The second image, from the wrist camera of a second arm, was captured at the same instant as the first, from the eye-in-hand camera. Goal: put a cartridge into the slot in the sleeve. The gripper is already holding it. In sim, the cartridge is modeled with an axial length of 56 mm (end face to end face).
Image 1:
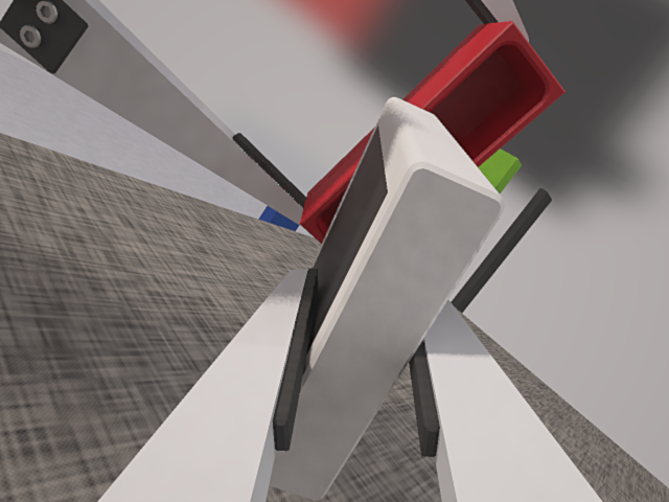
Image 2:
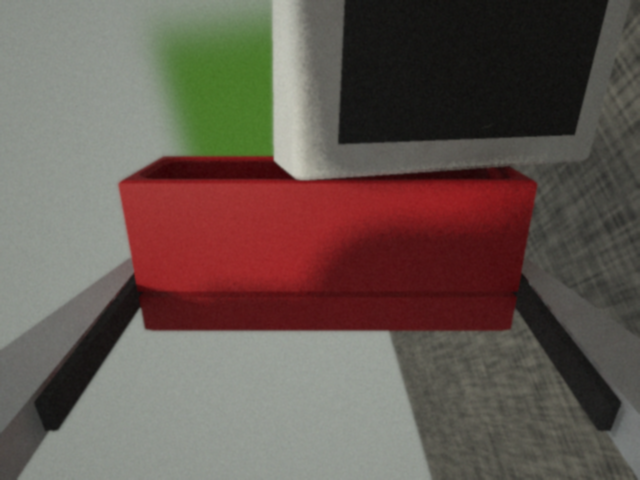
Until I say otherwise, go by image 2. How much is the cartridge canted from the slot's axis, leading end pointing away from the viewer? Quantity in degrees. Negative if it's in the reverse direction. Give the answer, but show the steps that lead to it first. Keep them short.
Leading end at [442, 161]
20 mm back along its center line: [459, 36]
If it were straight, that would be at [454, 36]
The difference has a component of 0.1 px toward the viewer
At about 0.94 px/mm, that's 0.1 / 0.94 = 0.1 mm
Its tail end leans asin(0.1 / 20) = 0° that way
Final answer: 0

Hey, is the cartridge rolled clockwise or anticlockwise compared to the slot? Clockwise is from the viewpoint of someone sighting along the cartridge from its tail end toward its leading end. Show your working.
Across its leading end, its midline runs from [286, 170] to [562, 154]
Matched to the slot, that would run from [279, 155] to [603, 167]
So it's rolled about 22° anticlockwise
Final answer: anticlockwise

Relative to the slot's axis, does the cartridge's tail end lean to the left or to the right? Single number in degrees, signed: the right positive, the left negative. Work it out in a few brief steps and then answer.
Leading end at [442, 161]
20 mm back along its center line: [459, 36]
If it were straight, that would be at [454, 36]
The difference has a component of 5.1 px to the right
At about 6.46 px/mm, that's 5.1 / 6.46 = 0.8 mm
Its tail end leans asin(0.8 / 20) = 2° that way, so its leading end points to the left
Final answer: 2

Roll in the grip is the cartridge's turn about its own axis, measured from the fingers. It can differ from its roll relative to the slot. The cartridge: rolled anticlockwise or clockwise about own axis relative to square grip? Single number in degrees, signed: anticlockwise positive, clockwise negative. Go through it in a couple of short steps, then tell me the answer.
Across its leading end, its midline runs from [286, 170] to [562, 154]
Square in the fingers, that would run from [327, 190] to [512, 144]
So it's rolled about 23° clockwise
Final answer: -23
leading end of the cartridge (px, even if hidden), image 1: [361, 217]
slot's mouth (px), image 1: [424, 162]
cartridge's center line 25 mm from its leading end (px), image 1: [360, 262]
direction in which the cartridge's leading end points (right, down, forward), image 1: [0.04, -0.43, 0.90]
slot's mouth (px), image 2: [327, 166]
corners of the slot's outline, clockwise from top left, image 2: [136, 177], [169, 157], [486, 157], [518, 177]
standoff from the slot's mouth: 1.1 mm
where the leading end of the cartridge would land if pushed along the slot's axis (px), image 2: [441, 167]
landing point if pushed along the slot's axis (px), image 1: [361, 215]
